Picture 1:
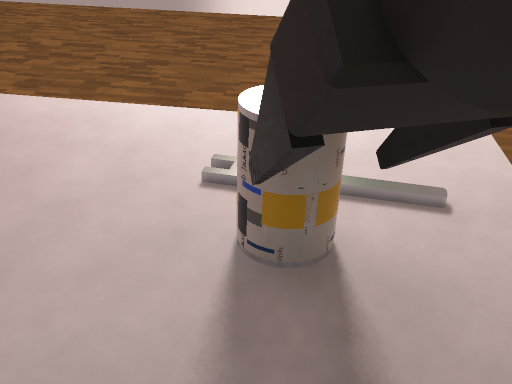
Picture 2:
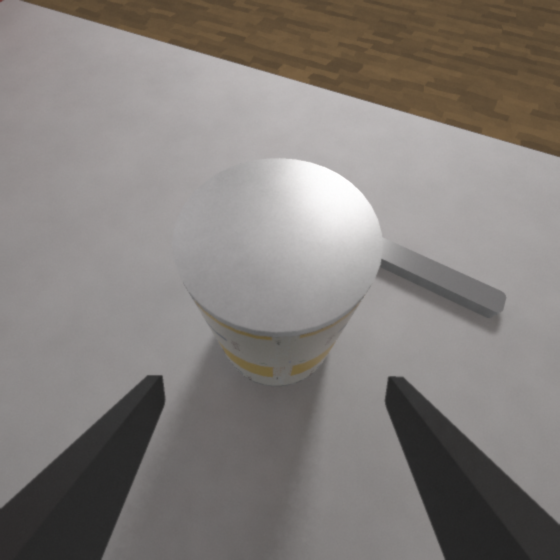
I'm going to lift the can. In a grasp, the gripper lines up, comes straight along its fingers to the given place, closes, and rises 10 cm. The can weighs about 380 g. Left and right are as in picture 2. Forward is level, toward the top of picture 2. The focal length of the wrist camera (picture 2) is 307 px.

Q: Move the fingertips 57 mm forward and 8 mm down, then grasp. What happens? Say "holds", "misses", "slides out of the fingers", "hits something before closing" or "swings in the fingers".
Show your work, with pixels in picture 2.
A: Open fingertips: (191, 262) and (361, 263)
Their height above the table: 76 mm
Way in: clear.
The fingers overlap it by 54 mm from their tips.
Width at the pads: 73 mm
Once gripped, the pads press on it head-on.
Weight: about 380 g
Center of mass: (277, 295)
The pads can hold that.
Answer: holds

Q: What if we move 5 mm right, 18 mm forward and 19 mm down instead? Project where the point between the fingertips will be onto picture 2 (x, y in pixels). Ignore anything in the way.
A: (287, 350)

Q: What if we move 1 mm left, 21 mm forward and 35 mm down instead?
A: (274, 353)

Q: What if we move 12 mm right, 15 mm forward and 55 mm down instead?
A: (298, 374)

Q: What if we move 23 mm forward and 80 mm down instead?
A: (275, 367)

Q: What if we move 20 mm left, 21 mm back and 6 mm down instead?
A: (217, 455)

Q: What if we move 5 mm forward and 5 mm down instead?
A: (275, 376)
